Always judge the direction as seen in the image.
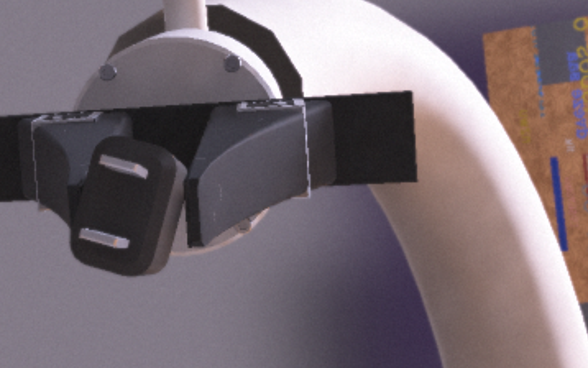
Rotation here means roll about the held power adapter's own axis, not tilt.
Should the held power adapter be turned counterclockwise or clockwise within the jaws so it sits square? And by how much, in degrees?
Counterclockwise, 18.0 deg
